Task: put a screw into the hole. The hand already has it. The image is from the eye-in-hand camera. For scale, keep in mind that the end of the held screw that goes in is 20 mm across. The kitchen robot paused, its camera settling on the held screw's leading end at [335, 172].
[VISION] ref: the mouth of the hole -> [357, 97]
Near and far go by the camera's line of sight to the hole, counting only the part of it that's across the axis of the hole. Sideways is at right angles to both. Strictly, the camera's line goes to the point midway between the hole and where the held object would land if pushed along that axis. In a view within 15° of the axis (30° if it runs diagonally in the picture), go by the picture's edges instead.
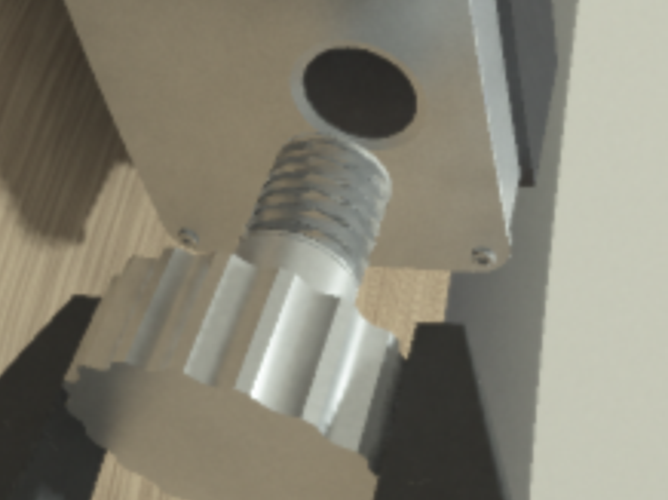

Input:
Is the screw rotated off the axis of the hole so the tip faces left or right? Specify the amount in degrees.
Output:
1° right
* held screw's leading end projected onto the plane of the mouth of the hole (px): [360, 105]

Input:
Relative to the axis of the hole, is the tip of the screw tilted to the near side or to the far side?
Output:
near side

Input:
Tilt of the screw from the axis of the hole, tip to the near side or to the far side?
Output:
near side
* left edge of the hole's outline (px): [302, 74]
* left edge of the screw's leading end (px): [284, 150]

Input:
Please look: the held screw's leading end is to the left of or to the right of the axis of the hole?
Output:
right

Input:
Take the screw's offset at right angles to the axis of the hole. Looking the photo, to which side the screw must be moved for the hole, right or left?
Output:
Left
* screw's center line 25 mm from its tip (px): [286, 299]
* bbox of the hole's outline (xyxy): [301, 50, 416, 142]

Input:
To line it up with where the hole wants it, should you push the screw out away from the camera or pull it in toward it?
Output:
Pull in

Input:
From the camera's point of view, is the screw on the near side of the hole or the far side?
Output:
The far side.
